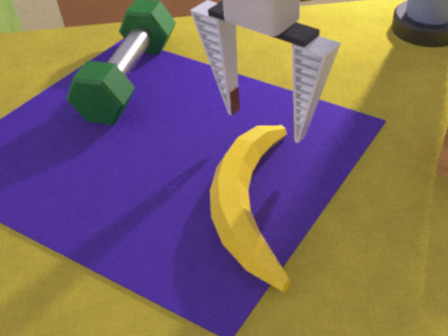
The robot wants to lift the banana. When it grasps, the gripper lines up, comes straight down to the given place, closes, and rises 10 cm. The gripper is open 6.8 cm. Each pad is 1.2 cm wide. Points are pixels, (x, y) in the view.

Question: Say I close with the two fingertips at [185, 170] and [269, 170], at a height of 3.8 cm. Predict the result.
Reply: The fingers miss it, and close on air.
